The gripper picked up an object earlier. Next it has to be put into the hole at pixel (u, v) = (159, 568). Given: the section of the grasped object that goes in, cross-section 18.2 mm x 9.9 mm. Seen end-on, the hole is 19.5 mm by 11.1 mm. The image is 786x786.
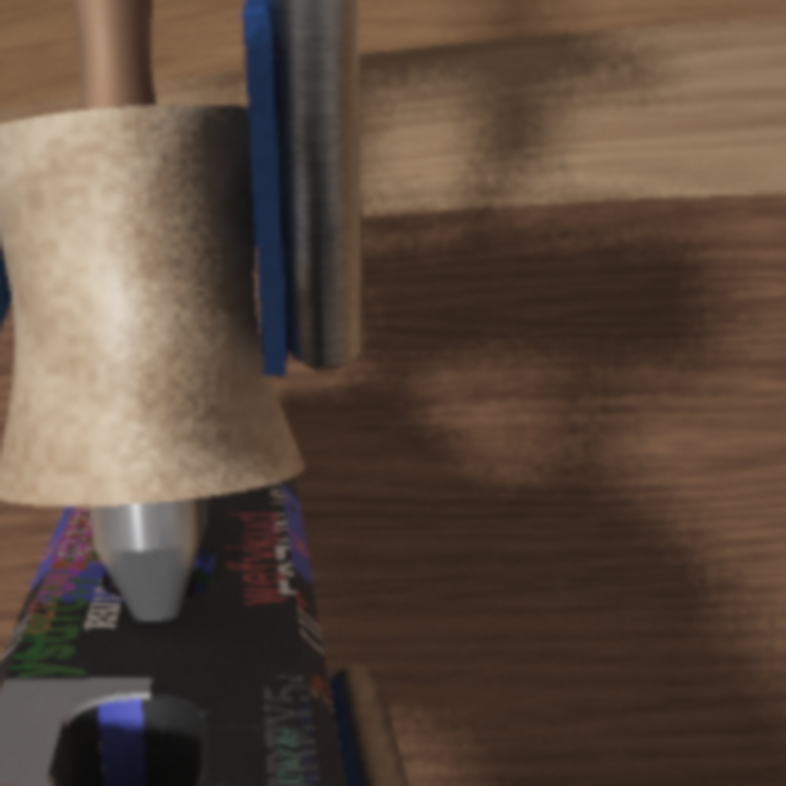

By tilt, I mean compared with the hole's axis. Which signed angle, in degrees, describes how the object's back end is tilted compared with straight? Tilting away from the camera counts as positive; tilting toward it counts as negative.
+6°
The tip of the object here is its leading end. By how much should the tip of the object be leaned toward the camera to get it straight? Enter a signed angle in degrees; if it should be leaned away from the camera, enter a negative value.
-6°
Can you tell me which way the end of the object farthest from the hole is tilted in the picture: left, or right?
Left
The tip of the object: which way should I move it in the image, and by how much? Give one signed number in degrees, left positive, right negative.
2°
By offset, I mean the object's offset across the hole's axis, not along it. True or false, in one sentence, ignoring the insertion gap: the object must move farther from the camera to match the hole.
True, it must move farther from the camera.
